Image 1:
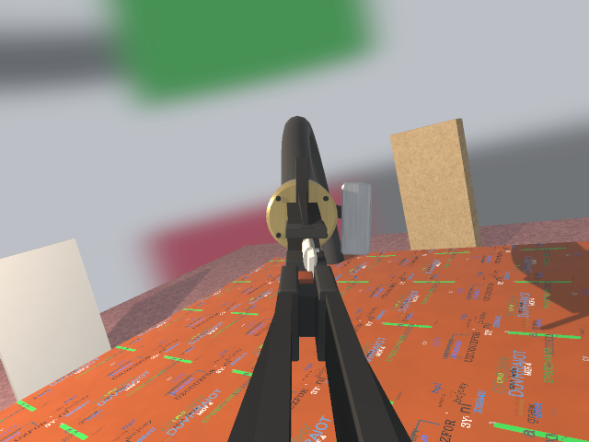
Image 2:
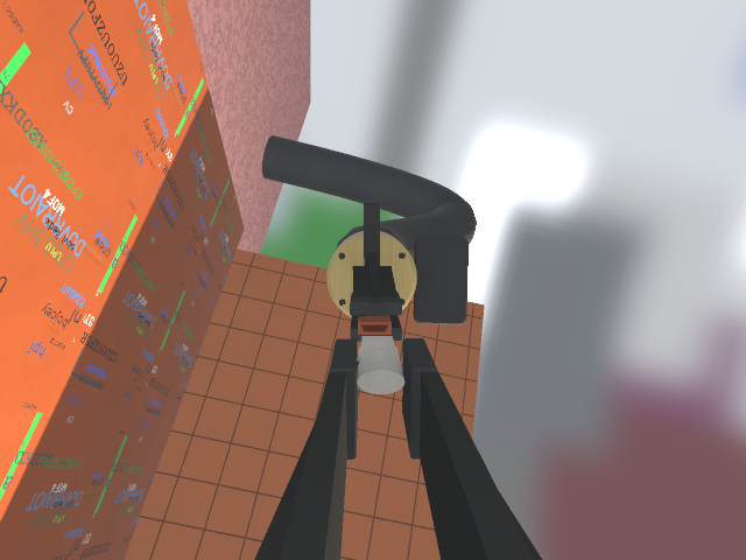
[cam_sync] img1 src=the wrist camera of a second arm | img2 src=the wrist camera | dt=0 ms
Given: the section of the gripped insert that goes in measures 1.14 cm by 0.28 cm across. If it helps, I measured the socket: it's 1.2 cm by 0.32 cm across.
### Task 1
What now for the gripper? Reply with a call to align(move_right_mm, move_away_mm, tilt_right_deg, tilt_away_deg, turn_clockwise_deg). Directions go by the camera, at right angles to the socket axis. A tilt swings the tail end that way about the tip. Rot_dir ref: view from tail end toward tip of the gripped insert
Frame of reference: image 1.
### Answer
align(-3.9, -0.2, 0, 0, 0)
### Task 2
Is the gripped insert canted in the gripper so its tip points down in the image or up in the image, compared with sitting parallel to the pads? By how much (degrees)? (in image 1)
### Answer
0 deg
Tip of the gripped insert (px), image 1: (311, 266)
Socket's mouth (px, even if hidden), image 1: (305, 288)
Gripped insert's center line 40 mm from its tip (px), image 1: (308, 247)
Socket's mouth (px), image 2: (374, 328)
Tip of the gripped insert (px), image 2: (377, 339)
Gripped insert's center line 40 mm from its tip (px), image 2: (380, 380)
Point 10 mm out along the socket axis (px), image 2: (375, 335)
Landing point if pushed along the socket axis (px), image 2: (375, 319)
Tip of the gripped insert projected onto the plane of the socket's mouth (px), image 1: (314, 287)
